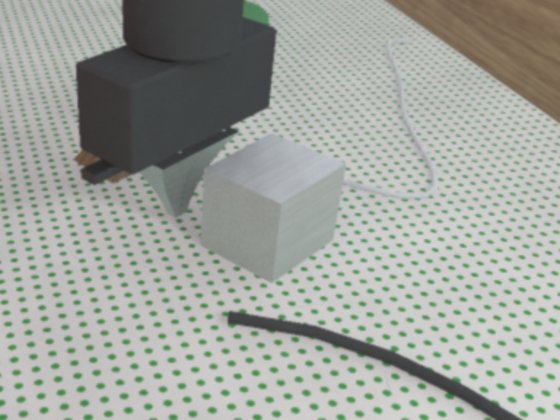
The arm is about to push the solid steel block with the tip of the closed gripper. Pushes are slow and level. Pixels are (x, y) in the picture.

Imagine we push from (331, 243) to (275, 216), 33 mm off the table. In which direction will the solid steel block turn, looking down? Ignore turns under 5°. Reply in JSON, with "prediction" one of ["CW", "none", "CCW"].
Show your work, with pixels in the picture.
In the picture, it goes mostly left.
The center of mass is at (271, 205). Projected to the push's height, it's at (273, 190).
The push's line passes below the center of mass.
Pushing left, below the center of mass, turns it clockwise.
Answer: {"prediction": "CW"}
